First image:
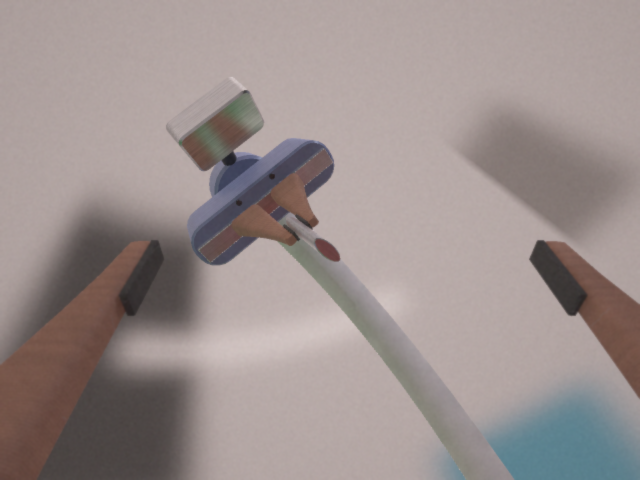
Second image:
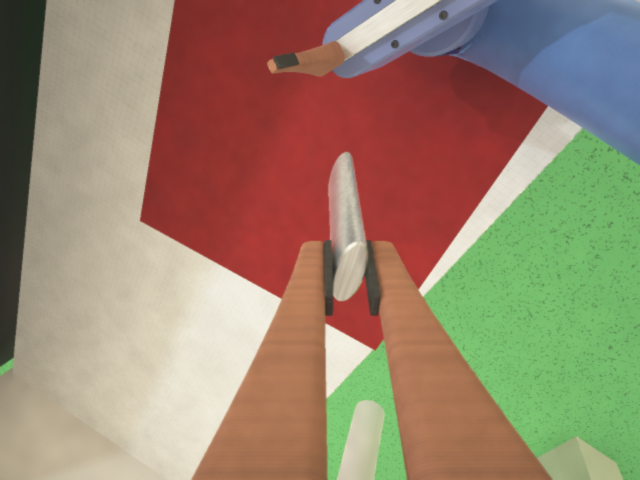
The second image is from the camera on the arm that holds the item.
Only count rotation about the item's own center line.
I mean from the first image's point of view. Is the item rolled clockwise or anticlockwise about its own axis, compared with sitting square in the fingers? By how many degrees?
11° anticlockwise
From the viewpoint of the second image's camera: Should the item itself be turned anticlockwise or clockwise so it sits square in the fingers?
anticlockwise
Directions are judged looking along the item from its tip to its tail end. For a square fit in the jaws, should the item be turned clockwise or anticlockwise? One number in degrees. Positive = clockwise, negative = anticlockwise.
11
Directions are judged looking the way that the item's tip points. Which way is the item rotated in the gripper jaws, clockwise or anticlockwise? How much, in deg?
11° clockwise
